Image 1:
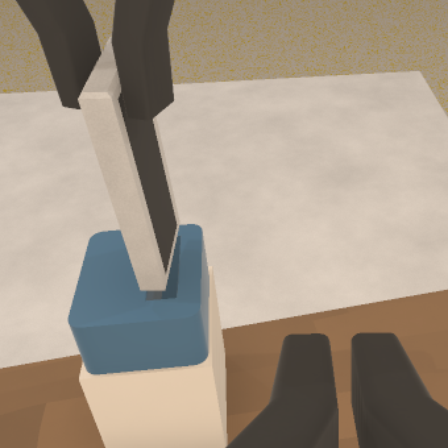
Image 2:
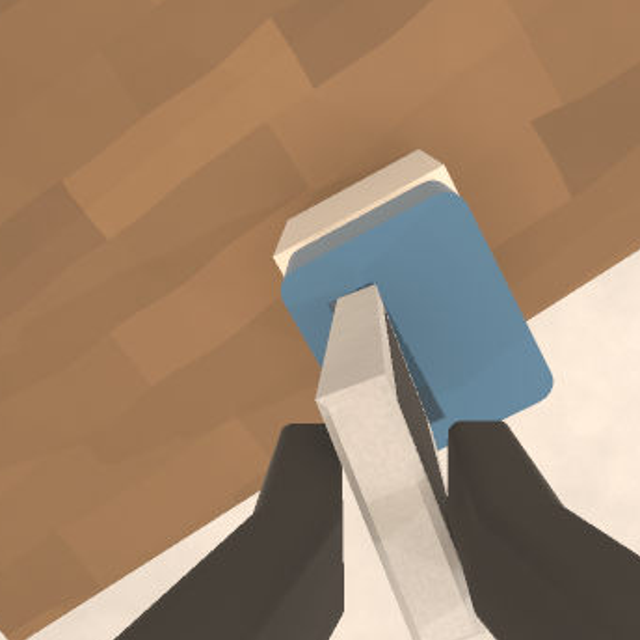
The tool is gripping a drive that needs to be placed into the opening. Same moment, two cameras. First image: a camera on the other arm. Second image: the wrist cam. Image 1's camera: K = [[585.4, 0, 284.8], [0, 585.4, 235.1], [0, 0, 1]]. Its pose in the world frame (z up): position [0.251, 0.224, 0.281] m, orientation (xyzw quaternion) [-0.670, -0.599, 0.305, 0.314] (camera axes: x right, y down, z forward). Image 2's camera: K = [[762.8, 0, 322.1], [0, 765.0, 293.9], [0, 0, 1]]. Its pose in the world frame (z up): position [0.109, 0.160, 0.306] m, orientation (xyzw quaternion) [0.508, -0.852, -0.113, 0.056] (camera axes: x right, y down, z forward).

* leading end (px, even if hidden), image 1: [161, 256]
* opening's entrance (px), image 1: [164, 265]
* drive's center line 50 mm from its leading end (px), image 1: [138, 169]
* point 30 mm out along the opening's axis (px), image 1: [153, 213]
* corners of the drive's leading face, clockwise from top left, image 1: [160, 227], [177, 226], [163, 289], [145, 290]
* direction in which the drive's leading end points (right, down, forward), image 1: [0.04, 0.72, 0.70]
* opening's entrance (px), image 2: [388, 362]
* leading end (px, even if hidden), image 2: [384, 363]
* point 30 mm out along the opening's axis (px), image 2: [396, 404]
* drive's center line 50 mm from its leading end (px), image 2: [391, 422]
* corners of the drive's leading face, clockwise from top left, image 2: [344, 301], [372, 290], [424, 424], [397, 434]
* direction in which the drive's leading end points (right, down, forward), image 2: [0.05, -0.15, 0.99]
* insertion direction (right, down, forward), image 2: [0.02, -0.25, 0.97]
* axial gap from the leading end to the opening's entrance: 7 mm
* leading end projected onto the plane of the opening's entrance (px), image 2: [383, 354]
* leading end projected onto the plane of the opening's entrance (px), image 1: [164, 268]
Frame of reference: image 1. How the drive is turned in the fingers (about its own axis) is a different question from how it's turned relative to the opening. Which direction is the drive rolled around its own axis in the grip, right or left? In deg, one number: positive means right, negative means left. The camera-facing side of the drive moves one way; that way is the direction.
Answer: 20
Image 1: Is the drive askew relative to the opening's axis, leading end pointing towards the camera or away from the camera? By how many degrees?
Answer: away, 6°
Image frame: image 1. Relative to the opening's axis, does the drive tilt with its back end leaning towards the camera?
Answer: yes
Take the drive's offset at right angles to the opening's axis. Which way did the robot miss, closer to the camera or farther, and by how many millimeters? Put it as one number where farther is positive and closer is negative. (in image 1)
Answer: -3 mm
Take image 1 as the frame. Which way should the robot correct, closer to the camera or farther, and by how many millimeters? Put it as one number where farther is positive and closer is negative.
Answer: +3 mm
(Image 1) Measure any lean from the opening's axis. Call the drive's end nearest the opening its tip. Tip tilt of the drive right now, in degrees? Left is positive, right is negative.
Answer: -2°
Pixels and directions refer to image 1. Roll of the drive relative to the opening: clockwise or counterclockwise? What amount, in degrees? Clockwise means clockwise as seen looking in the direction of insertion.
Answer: clockwise, 7°
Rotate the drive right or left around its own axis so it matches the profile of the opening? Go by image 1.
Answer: right
